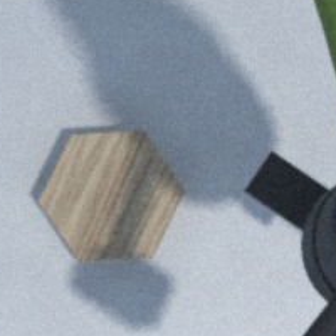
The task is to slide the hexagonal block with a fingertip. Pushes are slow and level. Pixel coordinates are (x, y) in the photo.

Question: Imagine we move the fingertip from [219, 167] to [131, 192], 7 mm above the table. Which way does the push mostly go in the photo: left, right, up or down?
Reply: left

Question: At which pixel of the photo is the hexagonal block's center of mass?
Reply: [111, 196]

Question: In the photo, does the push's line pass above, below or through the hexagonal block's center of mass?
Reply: Through it

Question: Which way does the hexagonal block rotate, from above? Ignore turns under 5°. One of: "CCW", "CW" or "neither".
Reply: neither
